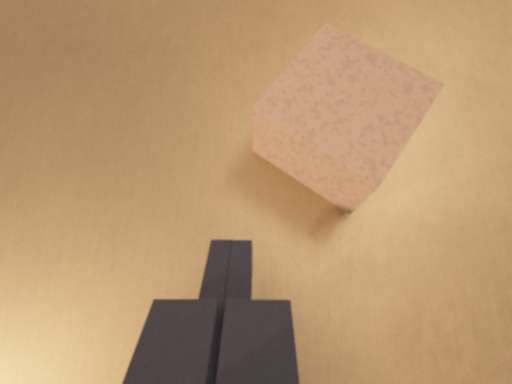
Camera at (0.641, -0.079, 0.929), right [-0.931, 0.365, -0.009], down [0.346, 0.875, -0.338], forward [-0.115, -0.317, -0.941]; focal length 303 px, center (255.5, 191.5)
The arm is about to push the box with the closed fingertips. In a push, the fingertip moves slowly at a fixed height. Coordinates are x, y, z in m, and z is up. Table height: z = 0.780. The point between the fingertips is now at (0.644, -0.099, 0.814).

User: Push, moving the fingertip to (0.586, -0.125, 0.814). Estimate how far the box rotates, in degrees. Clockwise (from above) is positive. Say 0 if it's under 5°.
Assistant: -13
